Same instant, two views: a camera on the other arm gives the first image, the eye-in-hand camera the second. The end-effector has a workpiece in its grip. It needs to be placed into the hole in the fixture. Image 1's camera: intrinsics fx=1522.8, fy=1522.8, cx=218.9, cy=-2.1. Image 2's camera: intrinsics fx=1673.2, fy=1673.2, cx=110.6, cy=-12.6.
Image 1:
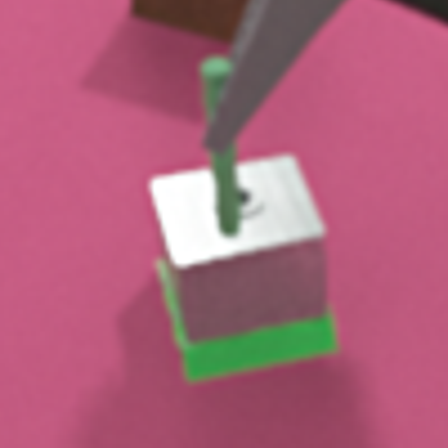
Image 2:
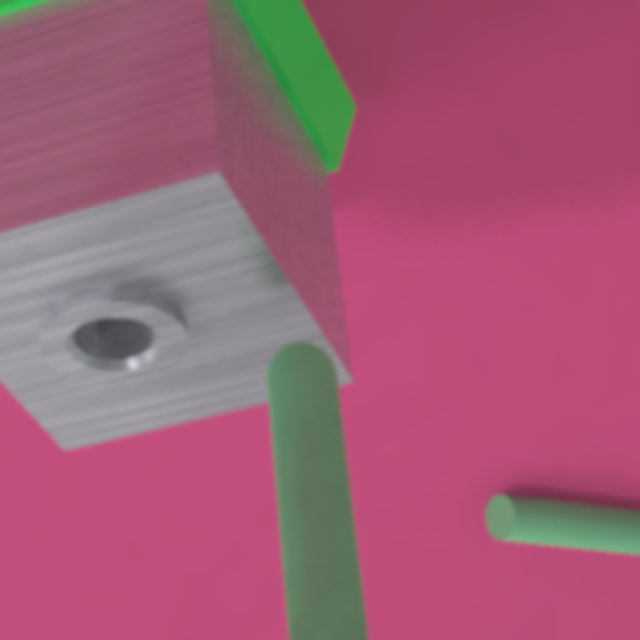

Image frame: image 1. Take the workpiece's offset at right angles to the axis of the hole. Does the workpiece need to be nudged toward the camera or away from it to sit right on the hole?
Away from it

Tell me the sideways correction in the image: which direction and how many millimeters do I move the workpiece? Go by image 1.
Right, 1.9 mm

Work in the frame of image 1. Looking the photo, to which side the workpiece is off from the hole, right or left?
Left
